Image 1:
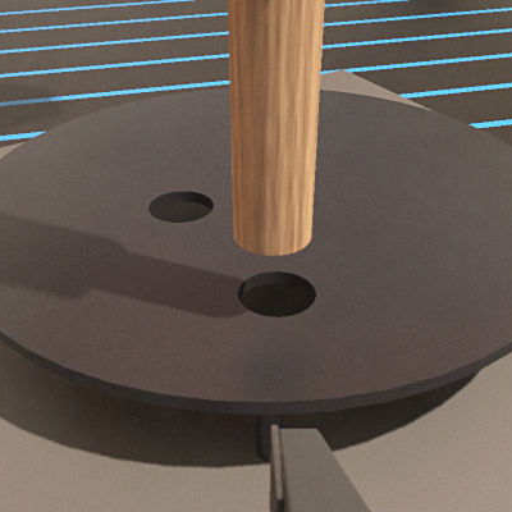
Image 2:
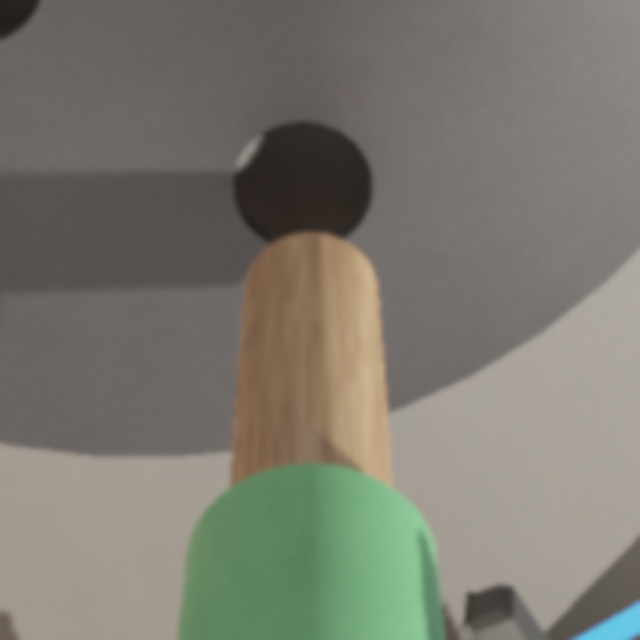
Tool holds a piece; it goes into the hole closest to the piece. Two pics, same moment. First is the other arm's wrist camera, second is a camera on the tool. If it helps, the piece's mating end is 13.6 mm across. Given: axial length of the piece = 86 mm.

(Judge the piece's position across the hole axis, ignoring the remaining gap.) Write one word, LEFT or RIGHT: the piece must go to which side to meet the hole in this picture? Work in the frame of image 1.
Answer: RIGHT

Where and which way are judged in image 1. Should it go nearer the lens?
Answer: No
